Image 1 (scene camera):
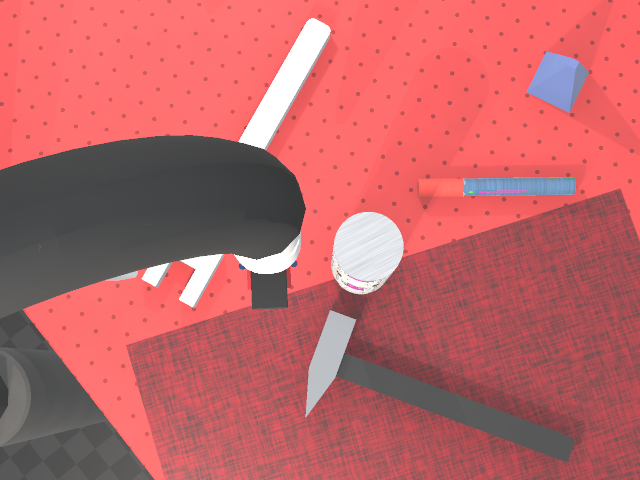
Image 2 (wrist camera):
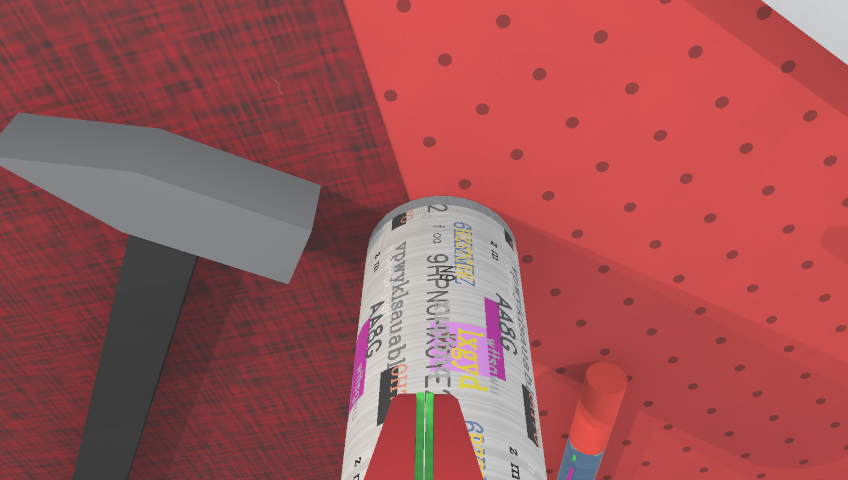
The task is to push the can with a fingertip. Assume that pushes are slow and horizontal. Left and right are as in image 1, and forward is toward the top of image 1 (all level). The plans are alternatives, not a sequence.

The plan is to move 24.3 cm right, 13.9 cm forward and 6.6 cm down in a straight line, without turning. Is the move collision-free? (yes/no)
no

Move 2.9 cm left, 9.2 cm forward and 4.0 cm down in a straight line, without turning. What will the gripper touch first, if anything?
Nothing

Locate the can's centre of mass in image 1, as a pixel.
[364, 256]

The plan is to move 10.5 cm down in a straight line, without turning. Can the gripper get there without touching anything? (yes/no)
yes
